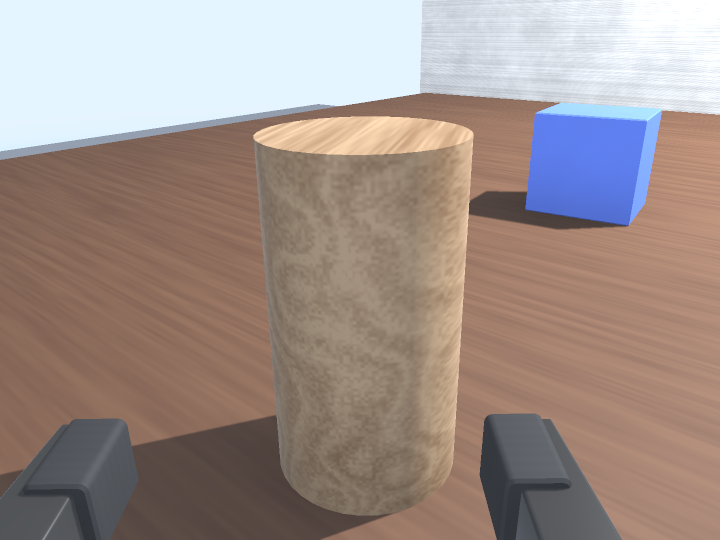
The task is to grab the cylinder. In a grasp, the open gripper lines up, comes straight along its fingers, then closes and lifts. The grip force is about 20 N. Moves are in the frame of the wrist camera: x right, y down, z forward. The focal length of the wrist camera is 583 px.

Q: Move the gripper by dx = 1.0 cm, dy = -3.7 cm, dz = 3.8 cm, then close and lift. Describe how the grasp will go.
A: It's held firmly, and lifts cleanly.

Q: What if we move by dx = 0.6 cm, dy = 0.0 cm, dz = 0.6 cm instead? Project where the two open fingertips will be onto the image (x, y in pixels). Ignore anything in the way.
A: (175, 441) and (505, 437)

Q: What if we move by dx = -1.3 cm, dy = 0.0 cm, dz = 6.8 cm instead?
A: (180, 379) and (390, 376)

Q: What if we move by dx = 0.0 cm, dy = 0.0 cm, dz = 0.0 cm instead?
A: (134, 450) and (480, 446)
